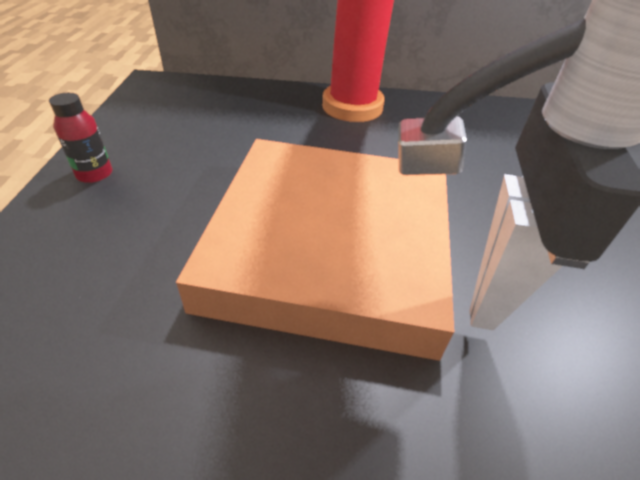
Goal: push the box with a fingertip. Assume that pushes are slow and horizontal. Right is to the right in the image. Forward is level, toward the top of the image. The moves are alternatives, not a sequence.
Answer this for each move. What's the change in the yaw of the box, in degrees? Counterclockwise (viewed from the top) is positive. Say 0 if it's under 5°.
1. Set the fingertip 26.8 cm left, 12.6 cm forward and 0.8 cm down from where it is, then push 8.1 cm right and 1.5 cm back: 0
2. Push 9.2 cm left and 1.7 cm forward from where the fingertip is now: -18
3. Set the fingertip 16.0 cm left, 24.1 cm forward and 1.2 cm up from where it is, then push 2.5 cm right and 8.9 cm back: 0
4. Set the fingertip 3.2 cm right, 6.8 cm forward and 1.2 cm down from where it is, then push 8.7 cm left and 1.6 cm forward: 0
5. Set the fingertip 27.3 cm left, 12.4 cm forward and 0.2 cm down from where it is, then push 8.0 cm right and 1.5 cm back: 0
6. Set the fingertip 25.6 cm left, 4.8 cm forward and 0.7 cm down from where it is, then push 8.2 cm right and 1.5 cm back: 18
